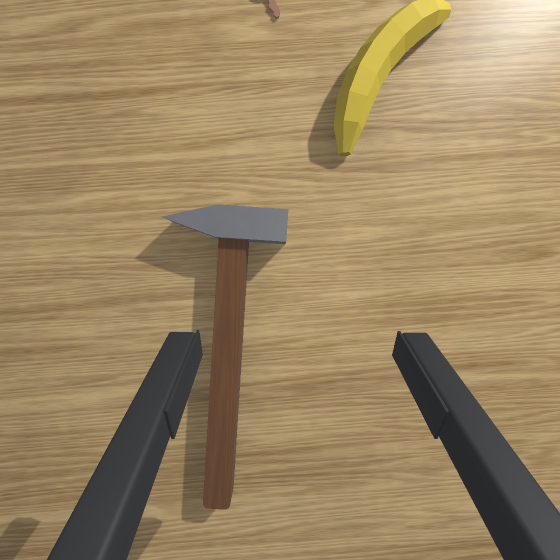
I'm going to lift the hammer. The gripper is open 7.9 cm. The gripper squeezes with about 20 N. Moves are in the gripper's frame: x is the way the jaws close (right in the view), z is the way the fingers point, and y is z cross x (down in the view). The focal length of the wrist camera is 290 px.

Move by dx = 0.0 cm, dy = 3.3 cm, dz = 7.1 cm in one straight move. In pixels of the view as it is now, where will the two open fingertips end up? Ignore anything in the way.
(231, 313) and (348, 313)

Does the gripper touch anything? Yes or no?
No
